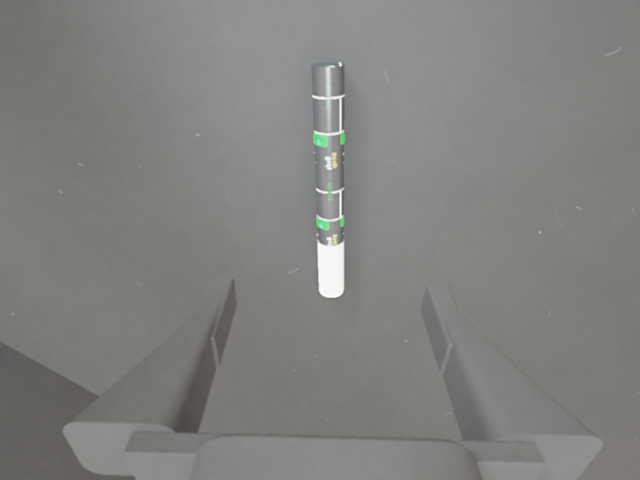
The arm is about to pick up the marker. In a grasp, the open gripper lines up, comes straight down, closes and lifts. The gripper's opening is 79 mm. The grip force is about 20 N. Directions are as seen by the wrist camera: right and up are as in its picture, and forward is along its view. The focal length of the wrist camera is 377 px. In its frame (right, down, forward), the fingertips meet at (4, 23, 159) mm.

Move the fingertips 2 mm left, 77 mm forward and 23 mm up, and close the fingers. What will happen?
It's held firmly, and lifts cleanly.

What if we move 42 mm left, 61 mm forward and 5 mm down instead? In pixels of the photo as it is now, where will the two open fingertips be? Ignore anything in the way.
(186, 286) and (322, 290)

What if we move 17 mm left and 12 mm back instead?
(185, 296) and (387, 302)
